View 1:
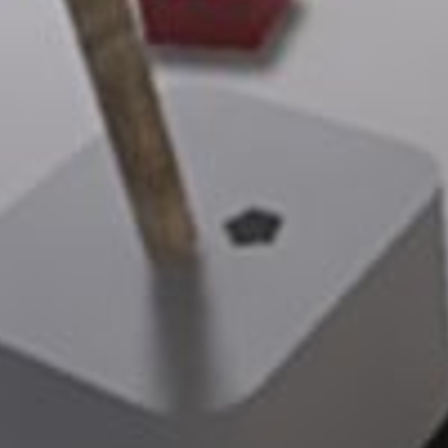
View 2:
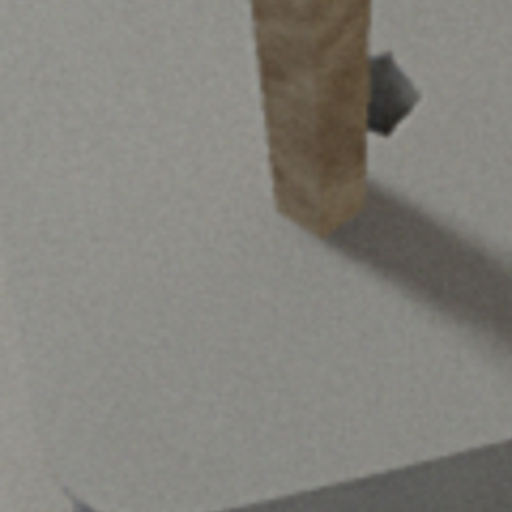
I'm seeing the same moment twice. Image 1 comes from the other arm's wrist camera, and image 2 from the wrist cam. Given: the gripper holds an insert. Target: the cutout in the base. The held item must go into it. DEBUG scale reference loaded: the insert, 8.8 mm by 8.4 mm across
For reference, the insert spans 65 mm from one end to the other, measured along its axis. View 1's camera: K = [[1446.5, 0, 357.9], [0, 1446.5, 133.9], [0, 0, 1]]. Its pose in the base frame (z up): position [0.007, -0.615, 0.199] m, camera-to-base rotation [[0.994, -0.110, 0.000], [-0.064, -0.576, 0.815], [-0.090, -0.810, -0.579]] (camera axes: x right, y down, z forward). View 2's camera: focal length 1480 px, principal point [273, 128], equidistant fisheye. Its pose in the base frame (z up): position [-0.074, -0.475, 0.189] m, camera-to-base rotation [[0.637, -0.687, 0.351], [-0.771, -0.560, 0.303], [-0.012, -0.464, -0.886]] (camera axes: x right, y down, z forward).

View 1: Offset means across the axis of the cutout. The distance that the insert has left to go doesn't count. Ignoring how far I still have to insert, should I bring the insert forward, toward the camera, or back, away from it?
I should bring it back.
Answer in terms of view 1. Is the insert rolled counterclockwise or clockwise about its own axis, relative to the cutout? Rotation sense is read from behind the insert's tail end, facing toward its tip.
Clockwise
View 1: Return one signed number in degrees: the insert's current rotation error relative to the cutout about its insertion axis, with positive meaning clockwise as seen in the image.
12
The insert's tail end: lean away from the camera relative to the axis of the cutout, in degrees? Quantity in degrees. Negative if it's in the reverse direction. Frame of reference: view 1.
0
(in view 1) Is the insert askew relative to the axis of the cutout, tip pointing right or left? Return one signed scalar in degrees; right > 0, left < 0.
4
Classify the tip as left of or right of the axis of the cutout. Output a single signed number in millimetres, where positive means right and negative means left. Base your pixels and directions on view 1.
-13.3
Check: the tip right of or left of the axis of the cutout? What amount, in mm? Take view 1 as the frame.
Left, 13.3 mm
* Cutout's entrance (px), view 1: [253, 227]
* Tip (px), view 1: [171, 247]
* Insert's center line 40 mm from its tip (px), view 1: [106, 34]
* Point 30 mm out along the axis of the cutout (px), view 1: [226, 69]
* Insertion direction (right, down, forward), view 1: [0.09, 0.81, 0.58]
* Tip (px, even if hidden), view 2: [319, 197]
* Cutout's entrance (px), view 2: [374, 93]
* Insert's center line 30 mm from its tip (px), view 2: [313, 61]
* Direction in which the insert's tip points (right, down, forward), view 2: [0.05, 0.41, 0.91]
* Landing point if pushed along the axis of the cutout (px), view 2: [319, 199]
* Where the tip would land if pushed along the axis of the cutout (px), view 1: [171, 248]
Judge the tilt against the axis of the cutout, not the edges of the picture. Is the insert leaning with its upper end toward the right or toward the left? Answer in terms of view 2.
Its upper end is leaning toward the left.
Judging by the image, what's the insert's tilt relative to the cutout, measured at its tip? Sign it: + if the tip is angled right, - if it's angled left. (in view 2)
2°
